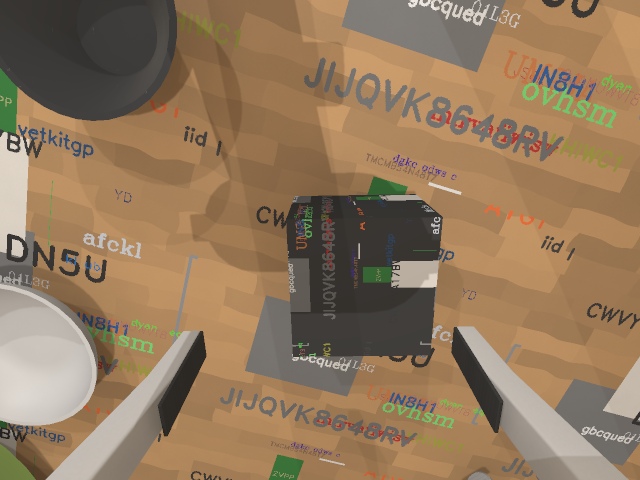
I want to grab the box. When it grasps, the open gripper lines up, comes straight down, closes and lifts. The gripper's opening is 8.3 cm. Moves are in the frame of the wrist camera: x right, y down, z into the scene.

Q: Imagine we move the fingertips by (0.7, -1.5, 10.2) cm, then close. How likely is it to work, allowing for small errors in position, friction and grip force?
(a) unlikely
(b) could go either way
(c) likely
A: a

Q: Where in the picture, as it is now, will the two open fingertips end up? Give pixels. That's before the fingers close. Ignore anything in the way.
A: (268, 273) and (403, 270)
